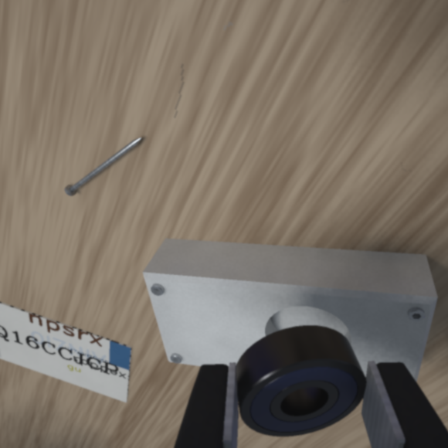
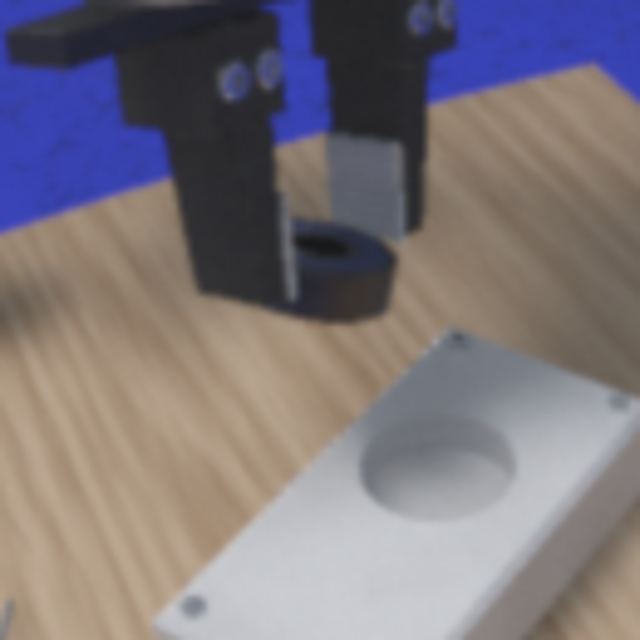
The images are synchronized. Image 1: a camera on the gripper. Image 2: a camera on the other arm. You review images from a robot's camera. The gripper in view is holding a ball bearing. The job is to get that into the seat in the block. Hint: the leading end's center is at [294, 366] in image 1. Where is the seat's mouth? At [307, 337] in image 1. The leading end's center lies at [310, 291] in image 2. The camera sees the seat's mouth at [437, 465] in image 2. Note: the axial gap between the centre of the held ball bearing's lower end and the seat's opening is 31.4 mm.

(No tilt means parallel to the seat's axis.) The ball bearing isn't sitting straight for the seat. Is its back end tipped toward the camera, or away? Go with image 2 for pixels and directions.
Away
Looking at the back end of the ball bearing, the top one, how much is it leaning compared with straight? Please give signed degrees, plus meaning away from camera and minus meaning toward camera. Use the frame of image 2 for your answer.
+16°
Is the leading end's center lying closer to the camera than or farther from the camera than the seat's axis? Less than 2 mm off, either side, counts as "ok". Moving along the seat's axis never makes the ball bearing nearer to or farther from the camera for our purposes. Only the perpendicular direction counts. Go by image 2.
farther
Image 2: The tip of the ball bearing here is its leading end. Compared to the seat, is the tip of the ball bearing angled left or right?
Left.
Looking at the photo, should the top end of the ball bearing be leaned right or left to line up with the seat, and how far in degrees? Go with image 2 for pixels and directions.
Left, 15°
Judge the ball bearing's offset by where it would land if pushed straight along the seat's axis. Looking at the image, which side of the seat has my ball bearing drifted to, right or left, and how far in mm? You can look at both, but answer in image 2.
Left, 21 mm
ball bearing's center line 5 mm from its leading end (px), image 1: [299, 385]
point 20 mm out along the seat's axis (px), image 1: [301, 389]
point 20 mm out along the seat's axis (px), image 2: [434, 384]
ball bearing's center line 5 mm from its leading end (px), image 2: [314, 266]
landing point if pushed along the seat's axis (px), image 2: [324, 419]
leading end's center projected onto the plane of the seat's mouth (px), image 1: [305, 280]
